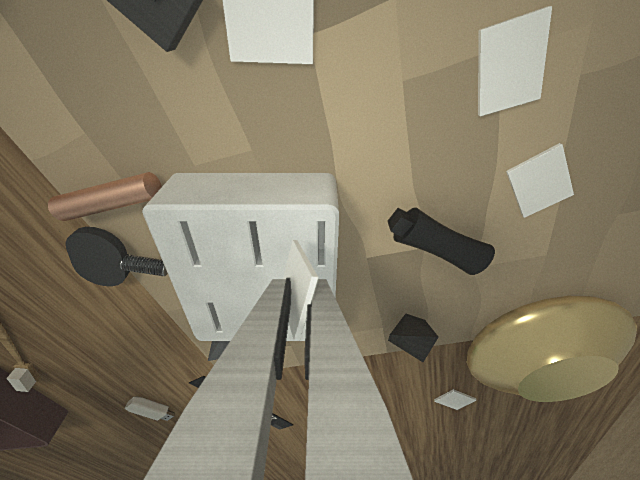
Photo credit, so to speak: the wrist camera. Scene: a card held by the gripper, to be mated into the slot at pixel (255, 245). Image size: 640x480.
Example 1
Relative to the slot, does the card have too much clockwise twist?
Yes.
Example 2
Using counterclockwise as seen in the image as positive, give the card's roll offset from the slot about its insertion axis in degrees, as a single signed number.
-18
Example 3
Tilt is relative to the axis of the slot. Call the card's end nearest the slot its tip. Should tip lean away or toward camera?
toward
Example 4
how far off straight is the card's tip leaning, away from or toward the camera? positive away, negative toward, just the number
+19°
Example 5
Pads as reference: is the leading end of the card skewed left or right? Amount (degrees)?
Left, 16°
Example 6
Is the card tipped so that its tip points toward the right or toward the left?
Its tip points toward the left.
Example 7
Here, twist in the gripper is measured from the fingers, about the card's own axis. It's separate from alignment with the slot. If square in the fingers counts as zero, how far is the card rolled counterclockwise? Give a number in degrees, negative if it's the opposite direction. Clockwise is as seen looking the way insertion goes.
-16
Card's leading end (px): (288, 266)
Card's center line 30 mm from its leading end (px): (304, 306)
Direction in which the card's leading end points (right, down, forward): [-0.27, -0.36, 0.89]
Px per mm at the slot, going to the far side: 1.7
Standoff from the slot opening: 13 mm
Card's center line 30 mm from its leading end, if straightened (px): (280, 326)
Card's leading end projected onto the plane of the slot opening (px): (290, 247)
